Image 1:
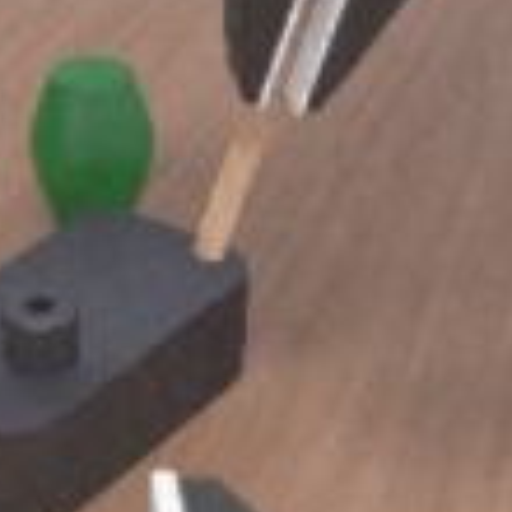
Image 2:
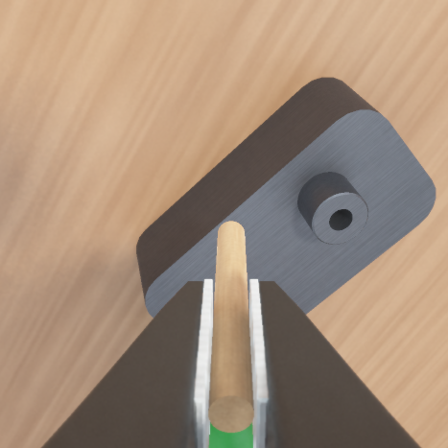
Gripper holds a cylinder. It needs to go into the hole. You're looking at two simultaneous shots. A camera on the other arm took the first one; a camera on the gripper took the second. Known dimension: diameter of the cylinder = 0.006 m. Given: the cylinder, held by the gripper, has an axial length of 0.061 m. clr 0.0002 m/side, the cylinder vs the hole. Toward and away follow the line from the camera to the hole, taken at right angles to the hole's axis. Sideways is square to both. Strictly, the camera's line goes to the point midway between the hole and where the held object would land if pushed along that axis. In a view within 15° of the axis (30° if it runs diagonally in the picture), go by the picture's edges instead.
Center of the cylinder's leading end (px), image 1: (208, 251)
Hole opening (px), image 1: (39, 304)
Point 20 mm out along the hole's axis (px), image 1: (36, 214)
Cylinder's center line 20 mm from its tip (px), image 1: (239, 167)
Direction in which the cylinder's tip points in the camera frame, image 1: [-0.20, 0.71, 0.68]
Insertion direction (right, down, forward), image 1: [0.04, 0.81, 0.59]
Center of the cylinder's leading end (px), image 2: (231, 233)
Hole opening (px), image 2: (340, 219)
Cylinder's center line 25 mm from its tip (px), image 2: (231, 285)
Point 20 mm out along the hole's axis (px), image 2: (373, 263)
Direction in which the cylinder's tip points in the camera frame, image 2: [0.00, -0.42, 0.91]
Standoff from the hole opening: 12.6 mm
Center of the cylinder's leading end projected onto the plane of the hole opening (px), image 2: (219, 206)
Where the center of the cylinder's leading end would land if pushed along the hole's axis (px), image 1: (206, 307)
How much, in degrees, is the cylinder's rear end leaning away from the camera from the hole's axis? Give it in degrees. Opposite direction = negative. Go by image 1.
-6.9
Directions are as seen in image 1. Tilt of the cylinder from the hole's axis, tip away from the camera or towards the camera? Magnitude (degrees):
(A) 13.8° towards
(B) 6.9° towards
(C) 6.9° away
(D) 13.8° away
C
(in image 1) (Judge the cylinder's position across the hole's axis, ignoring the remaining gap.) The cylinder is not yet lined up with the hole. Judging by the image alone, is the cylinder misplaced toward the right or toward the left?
Toward the right
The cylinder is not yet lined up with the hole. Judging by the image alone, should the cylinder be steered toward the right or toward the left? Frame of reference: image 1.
Toward the left
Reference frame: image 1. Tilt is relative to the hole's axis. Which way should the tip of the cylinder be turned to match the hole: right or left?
Right
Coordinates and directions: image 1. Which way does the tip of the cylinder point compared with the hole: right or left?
Left
